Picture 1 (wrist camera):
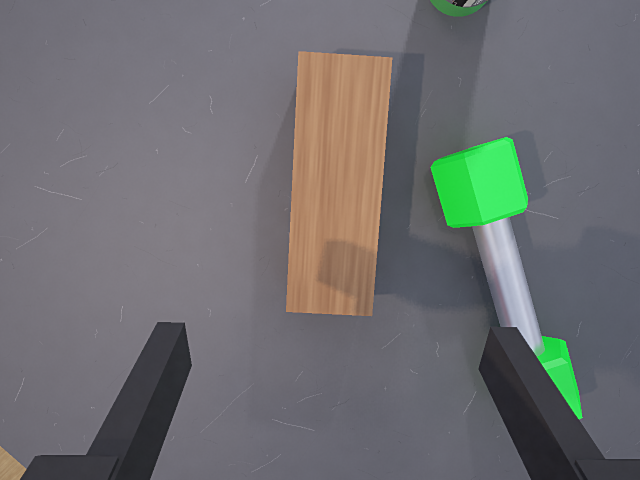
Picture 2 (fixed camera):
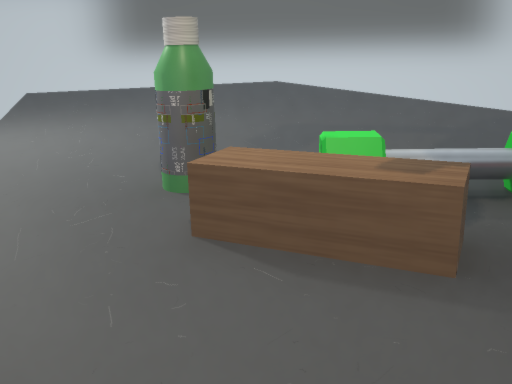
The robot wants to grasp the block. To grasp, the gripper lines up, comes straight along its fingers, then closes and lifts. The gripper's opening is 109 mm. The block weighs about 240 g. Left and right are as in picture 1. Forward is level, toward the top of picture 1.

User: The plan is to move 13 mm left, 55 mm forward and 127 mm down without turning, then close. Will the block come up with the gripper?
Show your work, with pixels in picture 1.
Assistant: Open fingertips: (224, 188) and (388, 191)
Their height above the table: 24 mm
Way in: clear.
The fingers overlap it by 29 mm from their tips.
Width at the pads: 54 mm
Once gripped, the pads press on it head-on.
Weight: about 240 g
Center of mass: (334, 189)
The pads can hold that.
Answer: Yes

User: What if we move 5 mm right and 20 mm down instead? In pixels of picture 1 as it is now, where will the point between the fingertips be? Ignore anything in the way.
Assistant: (345, 326)

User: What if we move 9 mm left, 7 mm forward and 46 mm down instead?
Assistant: (313, 293)

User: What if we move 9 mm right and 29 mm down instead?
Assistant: (353, 320)

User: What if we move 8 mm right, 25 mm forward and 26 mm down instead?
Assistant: (353, 265)

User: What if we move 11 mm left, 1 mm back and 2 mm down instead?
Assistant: (308, 346)

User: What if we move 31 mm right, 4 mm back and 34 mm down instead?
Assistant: (400, 322)

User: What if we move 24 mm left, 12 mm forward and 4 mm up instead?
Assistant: (271, 317)
